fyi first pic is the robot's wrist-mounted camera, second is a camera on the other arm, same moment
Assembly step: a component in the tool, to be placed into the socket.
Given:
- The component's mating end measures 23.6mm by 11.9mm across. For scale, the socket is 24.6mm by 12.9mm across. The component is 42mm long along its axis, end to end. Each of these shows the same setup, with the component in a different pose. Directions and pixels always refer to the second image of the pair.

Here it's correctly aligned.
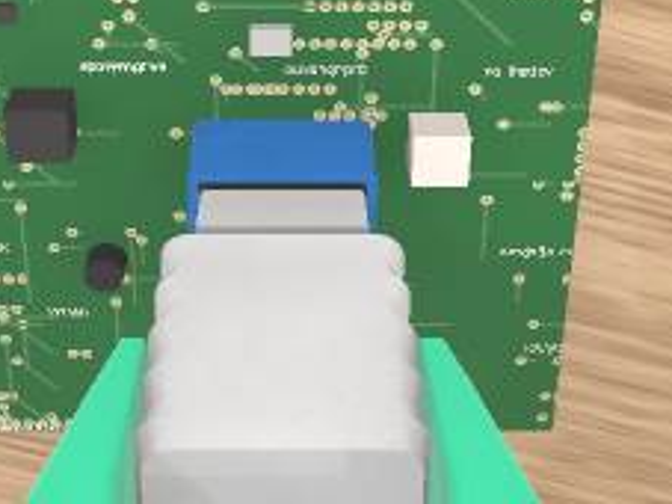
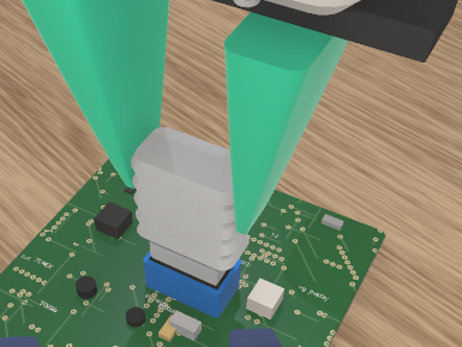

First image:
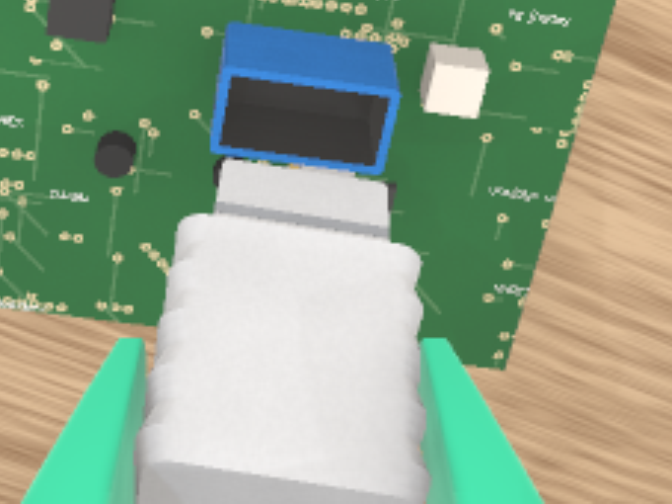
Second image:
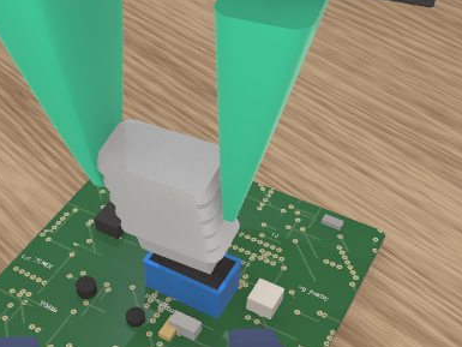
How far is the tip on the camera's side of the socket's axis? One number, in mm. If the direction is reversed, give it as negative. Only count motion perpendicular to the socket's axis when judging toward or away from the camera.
4

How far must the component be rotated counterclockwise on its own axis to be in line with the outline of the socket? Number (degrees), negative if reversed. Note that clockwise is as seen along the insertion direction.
-1.4

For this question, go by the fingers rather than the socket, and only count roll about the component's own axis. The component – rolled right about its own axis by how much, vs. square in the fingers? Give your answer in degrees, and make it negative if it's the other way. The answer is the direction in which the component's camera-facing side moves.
-7.3

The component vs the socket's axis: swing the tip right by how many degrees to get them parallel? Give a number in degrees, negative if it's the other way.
-7.9
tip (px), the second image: (185, 246)
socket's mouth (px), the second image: (192, 260)
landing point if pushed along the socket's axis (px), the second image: (185, 270)
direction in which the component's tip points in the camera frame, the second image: [0.15, 0.48, 0.87]
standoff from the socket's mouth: 11 mm

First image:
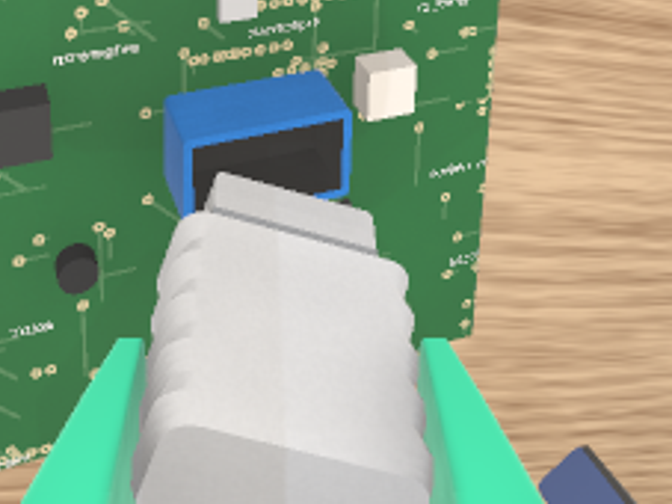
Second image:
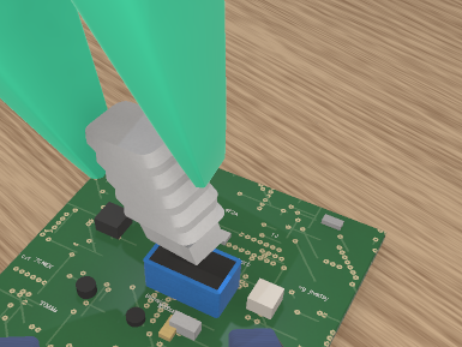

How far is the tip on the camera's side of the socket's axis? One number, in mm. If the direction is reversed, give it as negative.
1

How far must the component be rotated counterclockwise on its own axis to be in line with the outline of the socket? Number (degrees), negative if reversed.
16.7

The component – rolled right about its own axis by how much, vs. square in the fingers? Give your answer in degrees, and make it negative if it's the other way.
-18.2

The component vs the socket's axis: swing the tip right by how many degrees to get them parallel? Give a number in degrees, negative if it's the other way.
-18.8
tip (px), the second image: (185, 240)
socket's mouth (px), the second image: (192, 260)
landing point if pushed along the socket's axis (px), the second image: (185, 261)
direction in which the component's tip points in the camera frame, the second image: [0.33, 0.66, 0.68]
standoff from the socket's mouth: 10 mm
